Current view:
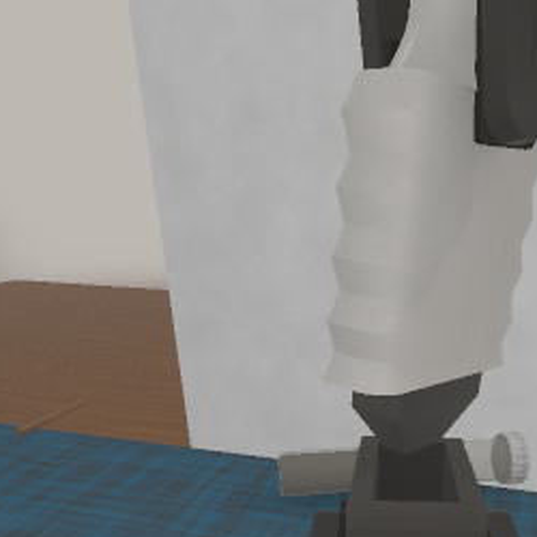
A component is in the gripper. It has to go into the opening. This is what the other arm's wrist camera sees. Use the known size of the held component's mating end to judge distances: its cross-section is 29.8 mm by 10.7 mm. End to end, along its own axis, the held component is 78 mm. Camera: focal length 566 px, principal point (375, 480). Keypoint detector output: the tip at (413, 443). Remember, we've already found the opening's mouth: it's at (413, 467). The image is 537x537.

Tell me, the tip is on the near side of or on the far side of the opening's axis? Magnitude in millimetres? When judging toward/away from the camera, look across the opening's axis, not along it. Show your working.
Tip at (413, 443), opening at (413, 467)
Gap along the axis ≈ 1.7 mm
Pushed straight in, it lands at (413, 451)
Its miss has a component of 15.6 px to the far side
Scale that way ≈ 1.61 px/mm
Offset = 15.6 / 1.61 = 9.7 mm
=> 9.7 mm to the far side
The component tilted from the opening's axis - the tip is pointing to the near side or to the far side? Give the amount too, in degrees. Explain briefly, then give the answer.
If it were straight, the component would be seen about 73° from end-on
It's seen about 70° from end-on
Its tail end leans 73 - 70 = 3° to the near side, so its tip points to the far side
=> 3 degrees to the far side
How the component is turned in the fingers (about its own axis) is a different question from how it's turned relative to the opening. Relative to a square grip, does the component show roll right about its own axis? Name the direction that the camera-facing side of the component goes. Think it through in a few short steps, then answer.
Across its tip, its midline runs from (403, 440) to (423, 447)
Square in the fingers, that would run from (406, 439) to (420, 447)
So it's rolled about 20° right
=> yes
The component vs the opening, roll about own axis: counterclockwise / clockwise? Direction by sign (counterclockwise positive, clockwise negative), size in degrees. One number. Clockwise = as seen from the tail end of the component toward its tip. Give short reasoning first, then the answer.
Across its tip, its midline runs from (403, 440) to (423, 447)
Matched to the opening, that would run from (401, 442) to (424, 445)
So it's rolled about 34° clockwise
=> -34
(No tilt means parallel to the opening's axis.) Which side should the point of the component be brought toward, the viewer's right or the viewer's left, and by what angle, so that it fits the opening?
The viewer's right, 6°
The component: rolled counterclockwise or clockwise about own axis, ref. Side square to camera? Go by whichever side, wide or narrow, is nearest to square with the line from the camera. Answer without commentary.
clockwise
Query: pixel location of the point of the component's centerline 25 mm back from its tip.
(431, 317)
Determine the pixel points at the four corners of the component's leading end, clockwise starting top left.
(384, 447), (420, 433), (439, 440), (405, 455)
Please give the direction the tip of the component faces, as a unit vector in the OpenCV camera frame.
[-0.11, 0.91, 0.40]
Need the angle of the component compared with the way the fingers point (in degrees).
9
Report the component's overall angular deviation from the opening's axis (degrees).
7
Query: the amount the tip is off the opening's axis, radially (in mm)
9.7
